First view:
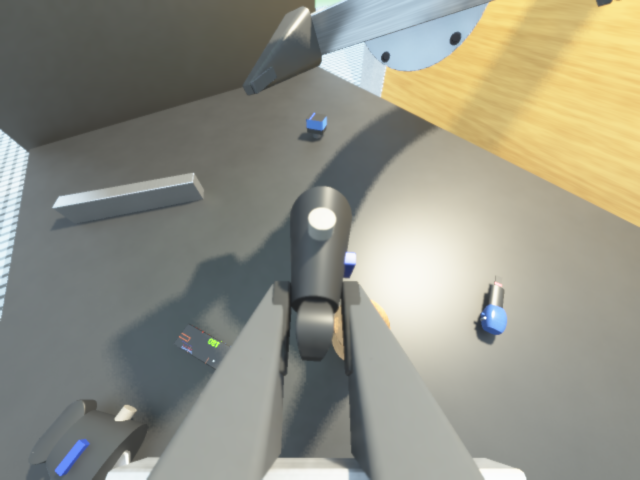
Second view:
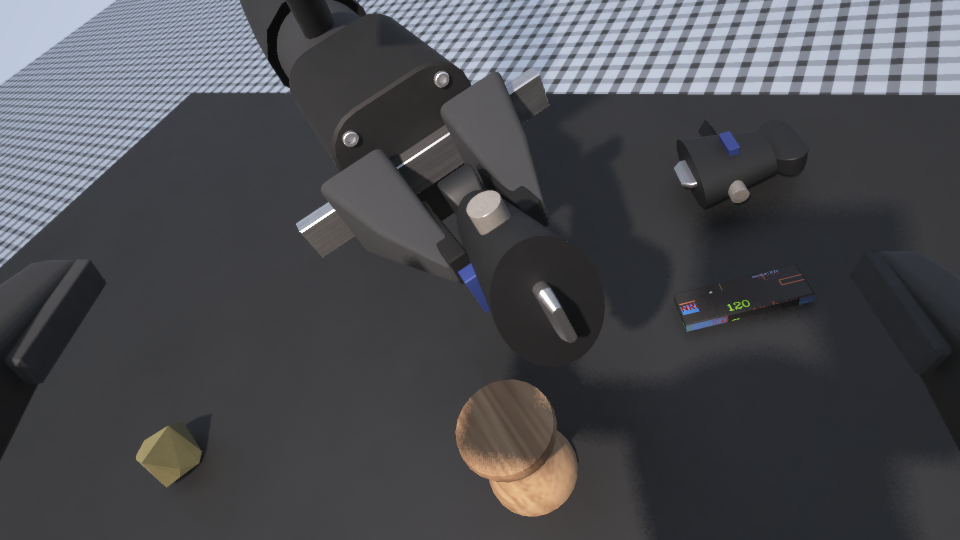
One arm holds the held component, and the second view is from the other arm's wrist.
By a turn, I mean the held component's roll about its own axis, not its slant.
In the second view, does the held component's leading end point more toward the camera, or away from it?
toward

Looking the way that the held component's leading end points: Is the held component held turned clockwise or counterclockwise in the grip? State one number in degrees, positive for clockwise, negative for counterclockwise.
2

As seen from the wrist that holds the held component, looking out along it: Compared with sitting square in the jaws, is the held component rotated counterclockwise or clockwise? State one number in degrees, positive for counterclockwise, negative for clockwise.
-2
